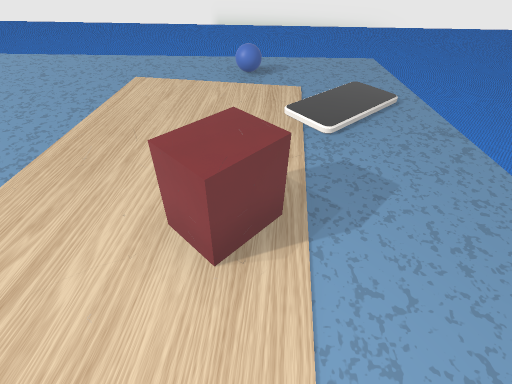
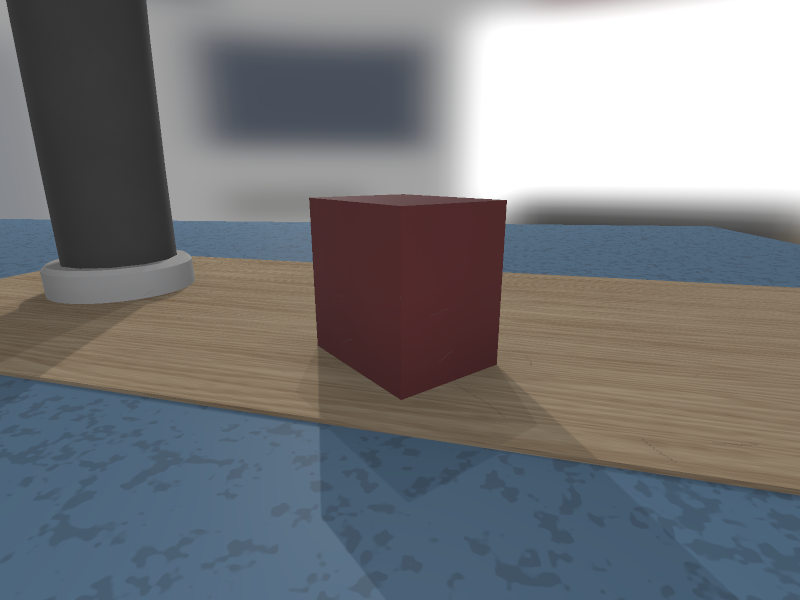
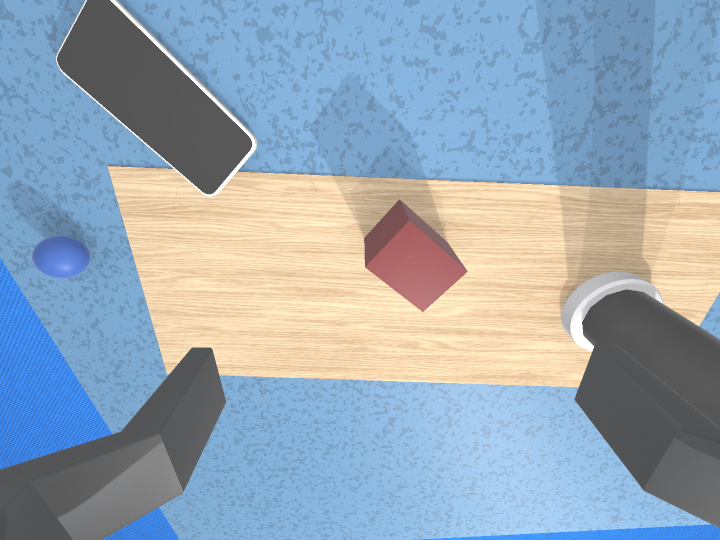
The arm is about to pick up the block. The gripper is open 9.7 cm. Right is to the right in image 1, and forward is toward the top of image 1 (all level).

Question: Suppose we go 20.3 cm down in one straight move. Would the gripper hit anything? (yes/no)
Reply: no
